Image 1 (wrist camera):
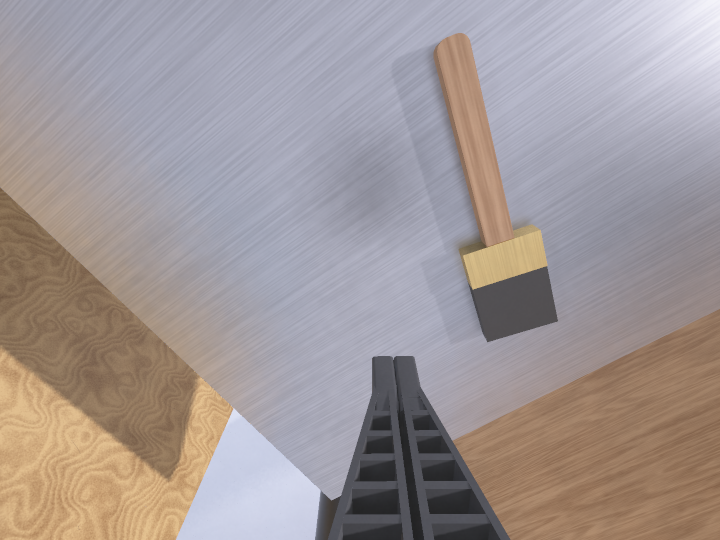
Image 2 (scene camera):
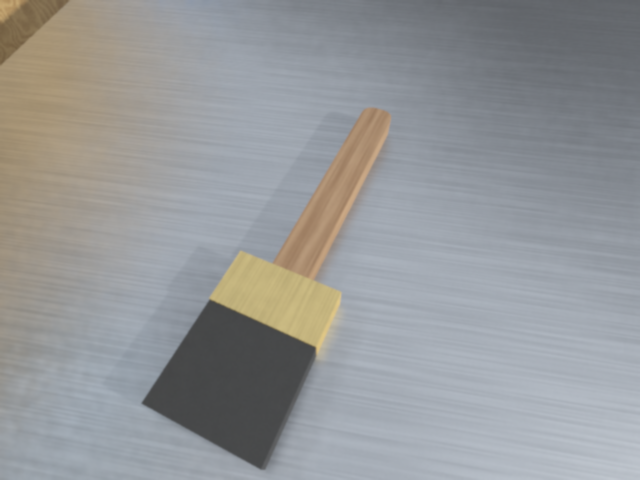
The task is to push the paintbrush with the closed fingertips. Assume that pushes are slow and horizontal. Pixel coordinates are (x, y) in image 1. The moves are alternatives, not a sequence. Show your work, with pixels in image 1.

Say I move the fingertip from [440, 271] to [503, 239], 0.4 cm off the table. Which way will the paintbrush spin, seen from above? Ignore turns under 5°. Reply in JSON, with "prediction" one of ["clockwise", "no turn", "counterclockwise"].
Center of mass: [496, 235]
Looking along the push, its line passes 0.6 cm right of the center of mass.
Pushing on the right turns it counterclockwise.
Answer: {"prediction": "counterclockwise"}

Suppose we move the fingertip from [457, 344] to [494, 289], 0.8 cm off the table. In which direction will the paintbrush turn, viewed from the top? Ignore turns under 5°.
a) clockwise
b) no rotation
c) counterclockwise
Center of mass: [496, 235]
Looking along the push, its line passes 1.9 cm right of the center of mass.
Pushing on the right turns it counterclockwise.
Answer: c

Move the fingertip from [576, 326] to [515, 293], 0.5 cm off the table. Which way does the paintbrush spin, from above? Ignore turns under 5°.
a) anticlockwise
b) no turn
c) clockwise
Center of mass: [496, 235]
Looking along the push, its line passes 2.8 cm left of the center of mass.
Pushing on the left turns it clockwise.
Answer: c

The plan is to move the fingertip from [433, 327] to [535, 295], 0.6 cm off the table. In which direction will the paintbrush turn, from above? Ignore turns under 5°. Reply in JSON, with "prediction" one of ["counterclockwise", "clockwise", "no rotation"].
Center of mass: [496, 235]
Looking along the push, its line passes 5.3 cm right of the center of mass.
Pushing on the right turns it counterclockwise.
Answer: {"prediction": "counterclockwise"}

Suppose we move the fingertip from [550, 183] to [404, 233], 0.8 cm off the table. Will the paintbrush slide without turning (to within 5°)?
Center of mass: [496, 235]
Looking along the push, its line passes 2.2 cm right of the center of mass.
Pushing on the right turns it counterclockwise.
Answer: No
